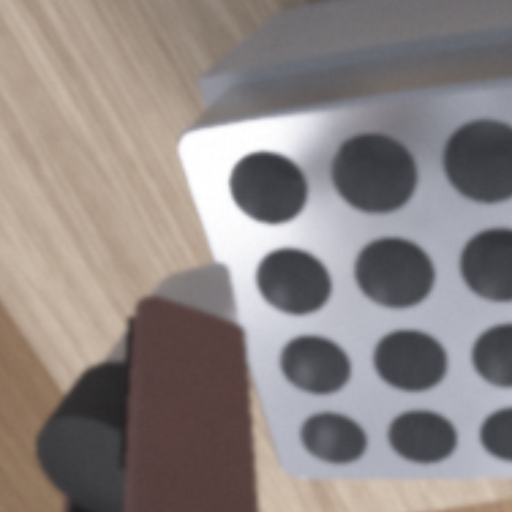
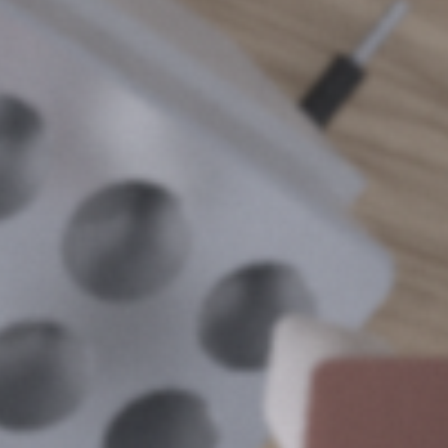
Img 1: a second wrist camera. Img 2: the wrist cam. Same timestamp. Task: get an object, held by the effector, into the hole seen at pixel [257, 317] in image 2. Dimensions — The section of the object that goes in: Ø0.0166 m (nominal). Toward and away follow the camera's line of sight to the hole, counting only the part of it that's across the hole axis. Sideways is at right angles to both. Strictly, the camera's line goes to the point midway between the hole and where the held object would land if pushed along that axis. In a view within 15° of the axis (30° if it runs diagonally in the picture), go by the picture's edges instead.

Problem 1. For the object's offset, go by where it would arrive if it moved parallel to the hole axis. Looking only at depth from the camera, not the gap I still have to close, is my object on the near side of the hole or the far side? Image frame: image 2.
It's on the near side.

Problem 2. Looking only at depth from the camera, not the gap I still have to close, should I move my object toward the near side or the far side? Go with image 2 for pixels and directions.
Toward the far side.

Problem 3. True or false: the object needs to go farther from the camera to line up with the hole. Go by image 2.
True
